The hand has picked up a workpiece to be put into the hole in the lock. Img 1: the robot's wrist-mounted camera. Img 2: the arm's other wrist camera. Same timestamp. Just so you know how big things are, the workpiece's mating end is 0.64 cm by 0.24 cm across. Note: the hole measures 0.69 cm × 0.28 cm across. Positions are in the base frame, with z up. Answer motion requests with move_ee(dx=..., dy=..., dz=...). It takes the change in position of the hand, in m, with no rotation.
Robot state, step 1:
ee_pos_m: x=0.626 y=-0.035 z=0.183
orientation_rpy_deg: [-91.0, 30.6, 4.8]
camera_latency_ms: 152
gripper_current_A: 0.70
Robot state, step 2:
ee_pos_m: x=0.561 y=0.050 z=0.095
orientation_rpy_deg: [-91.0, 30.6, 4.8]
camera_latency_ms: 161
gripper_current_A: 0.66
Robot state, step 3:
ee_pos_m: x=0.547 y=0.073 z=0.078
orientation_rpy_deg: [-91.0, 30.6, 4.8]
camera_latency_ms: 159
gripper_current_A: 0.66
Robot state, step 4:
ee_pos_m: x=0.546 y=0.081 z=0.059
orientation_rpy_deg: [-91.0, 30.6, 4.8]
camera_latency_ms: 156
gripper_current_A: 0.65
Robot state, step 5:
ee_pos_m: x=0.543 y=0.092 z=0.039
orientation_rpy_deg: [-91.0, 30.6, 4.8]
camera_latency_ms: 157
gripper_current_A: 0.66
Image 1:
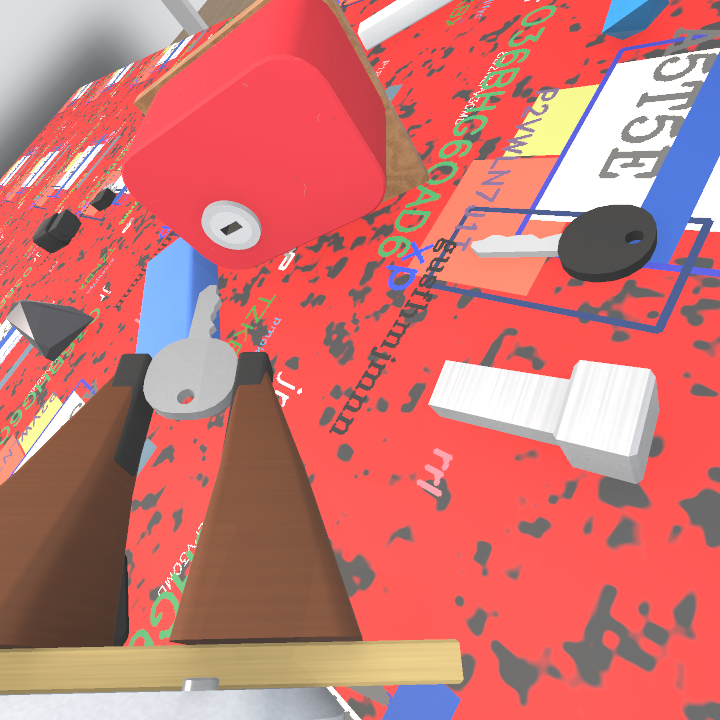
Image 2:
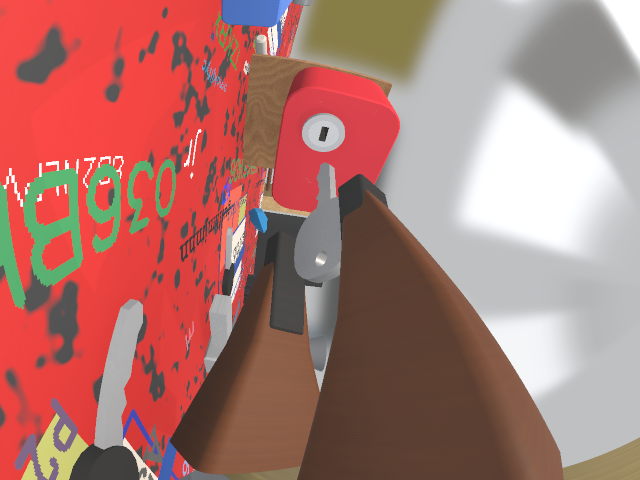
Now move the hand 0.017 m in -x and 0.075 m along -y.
move_ee(dx=-0.017, dy=-0.075, dz=0.000)

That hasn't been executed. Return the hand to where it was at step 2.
move_ee(dx=0.018, dy=-0.042, dz=0.056)
